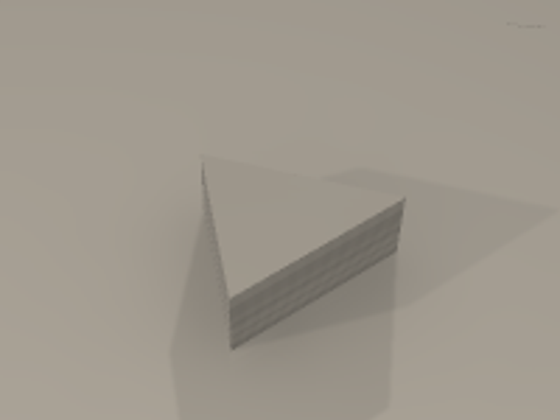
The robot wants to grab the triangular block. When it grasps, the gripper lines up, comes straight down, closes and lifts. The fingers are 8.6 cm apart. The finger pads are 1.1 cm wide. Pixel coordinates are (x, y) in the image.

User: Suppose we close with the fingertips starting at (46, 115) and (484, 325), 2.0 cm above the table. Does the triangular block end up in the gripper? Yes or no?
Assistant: No
